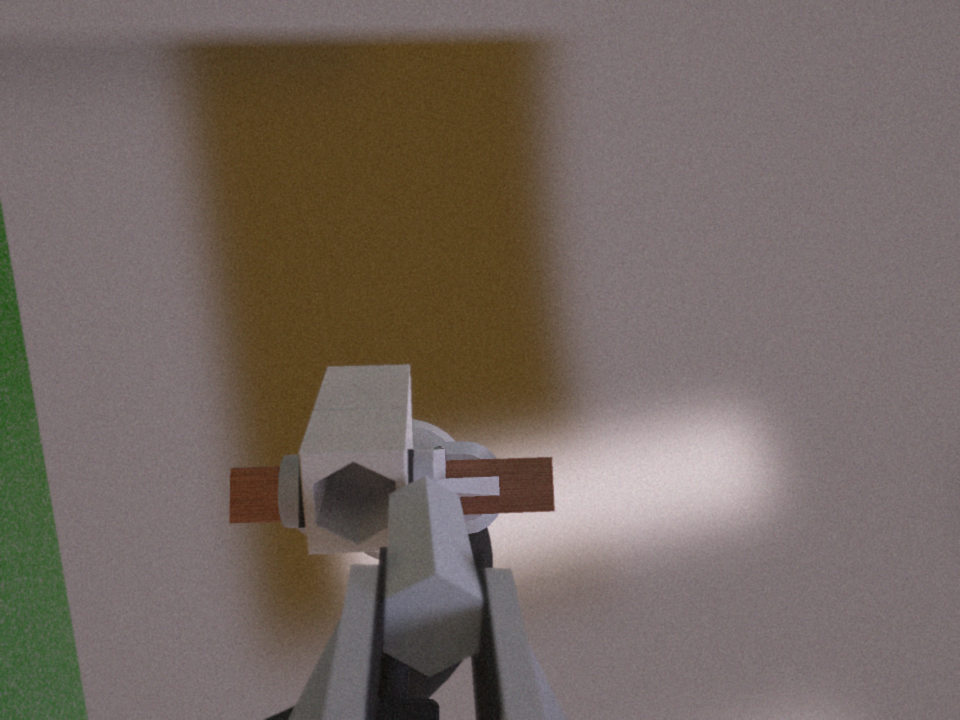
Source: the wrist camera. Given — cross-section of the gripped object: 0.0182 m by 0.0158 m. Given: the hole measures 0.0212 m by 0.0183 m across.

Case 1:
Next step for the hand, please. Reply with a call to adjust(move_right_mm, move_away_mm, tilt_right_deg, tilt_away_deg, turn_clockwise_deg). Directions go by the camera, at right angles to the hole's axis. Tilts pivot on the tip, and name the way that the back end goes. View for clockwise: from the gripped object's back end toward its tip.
adjust(-15.4, -0.5, -1, 11, -5)

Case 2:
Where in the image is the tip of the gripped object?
(423, 514)

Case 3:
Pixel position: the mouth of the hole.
(355, 503)

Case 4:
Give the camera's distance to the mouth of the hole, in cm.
18.0 cm

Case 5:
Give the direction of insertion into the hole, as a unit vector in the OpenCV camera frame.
[-0.07, -0.35, 0.94]

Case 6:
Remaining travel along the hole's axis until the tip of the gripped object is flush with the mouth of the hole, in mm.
1.8 mm

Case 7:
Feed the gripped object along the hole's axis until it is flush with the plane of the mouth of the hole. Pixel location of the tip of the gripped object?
(423, 509)

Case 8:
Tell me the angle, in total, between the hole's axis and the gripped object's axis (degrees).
11
